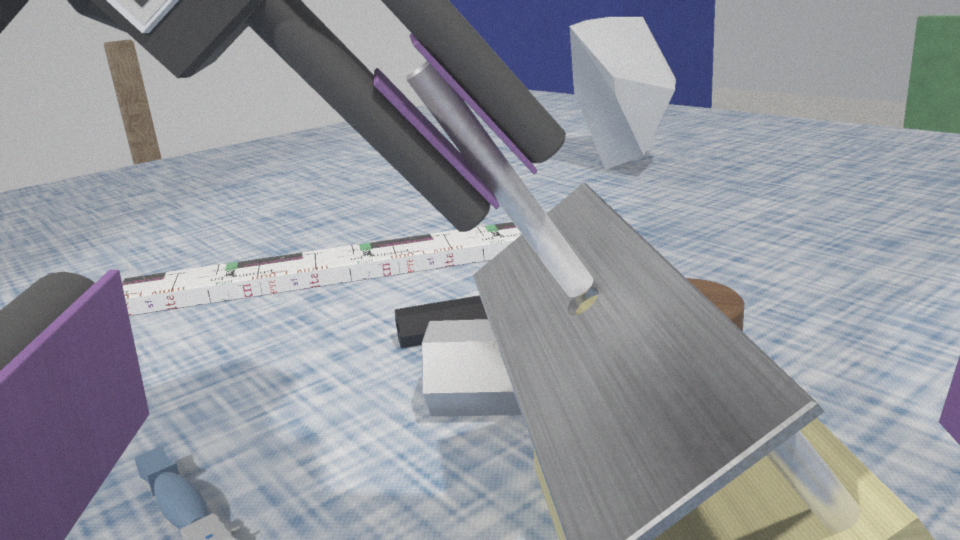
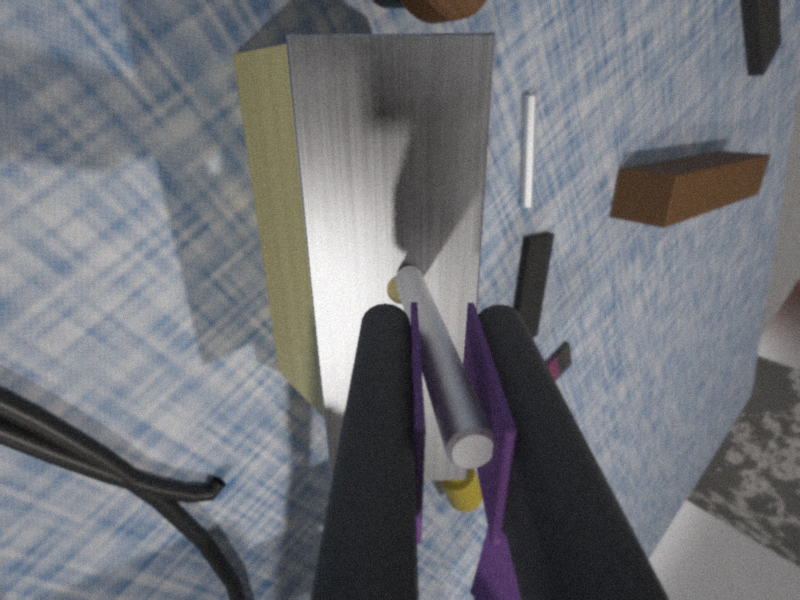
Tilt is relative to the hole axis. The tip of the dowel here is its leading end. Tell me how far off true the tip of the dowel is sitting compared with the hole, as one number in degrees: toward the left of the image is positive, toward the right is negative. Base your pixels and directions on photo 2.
4°

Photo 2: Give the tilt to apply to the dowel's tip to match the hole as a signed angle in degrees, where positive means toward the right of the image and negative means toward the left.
+4°

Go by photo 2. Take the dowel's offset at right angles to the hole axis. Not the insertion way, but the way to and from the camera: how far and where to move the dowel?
2 mm farther from the camera

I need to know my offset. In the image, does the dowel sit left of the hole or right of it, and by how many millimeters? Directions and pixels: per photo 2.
Right of it, 1 mm
